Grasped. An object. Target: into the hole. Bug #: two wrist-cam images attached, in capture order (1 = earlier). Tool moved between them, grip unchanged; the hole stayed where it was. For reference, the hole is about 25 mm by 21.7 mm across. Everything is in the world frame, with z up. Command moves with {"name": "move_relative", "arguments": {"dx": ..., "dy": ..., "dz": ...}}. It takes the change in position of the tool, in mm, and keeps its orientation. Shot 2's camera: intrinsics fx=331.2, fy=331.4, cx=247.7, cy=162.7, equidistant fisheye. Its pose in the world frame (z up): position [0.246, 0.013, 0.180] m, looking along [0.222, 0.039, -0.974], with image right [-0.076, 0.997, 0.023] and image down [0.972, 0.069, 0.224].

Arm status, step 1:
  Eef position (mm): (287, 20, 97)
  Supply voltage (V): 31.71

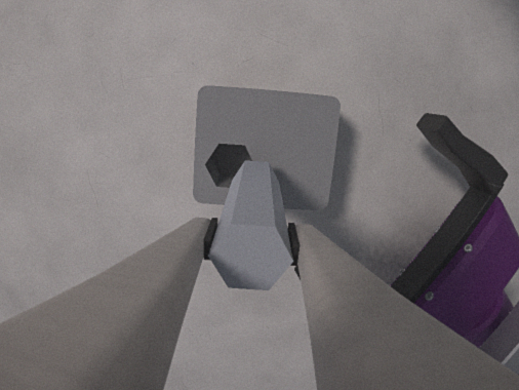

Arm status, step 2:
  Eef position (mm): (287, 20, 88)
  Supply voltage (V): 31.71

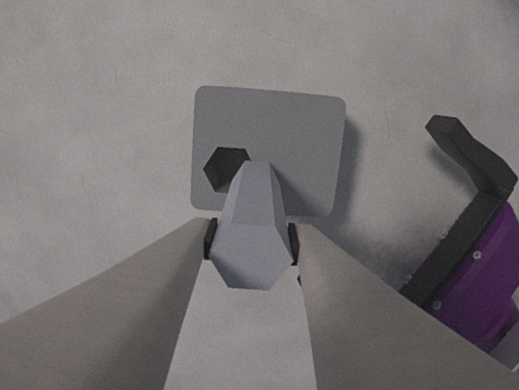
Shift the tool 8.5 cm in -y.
{"name": "move_relative", "arguments": {"dx": 0, "dy": -85, "dz": 0}}
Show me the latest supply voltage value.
31.71 V
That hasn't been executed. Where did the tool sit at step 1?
(287, 20, 97)
